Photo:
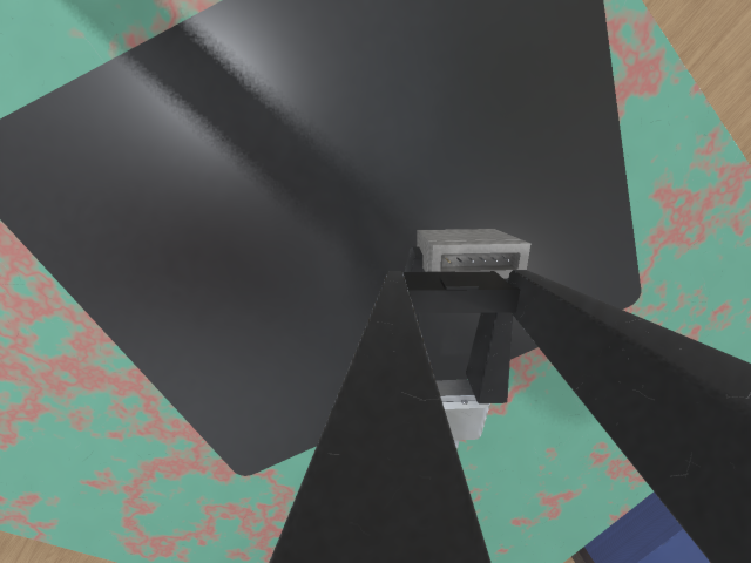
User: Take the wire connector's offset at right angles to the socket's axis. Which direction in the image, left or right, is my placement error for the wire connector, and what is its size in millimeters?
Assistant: Left, 22.5 mm
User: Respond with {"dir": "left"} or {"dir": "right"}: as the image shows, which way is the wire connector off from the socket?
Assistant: {"dir": "left"}
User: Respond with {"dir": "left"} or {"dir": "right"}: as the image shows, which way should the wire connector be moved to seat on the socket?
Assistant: {"dir": "right"}
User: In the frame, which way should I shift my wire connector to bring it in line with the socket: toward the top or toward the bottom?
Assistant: top
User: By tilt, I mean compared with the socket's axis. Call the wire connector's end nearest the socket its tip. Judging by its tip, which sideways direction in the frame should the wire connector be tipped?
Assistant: Left
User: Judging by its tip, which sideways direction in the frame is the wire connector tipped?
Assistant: Right
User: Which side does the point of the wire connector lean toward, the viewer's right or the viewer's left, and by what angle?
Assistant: The viewer's right, 2.5°
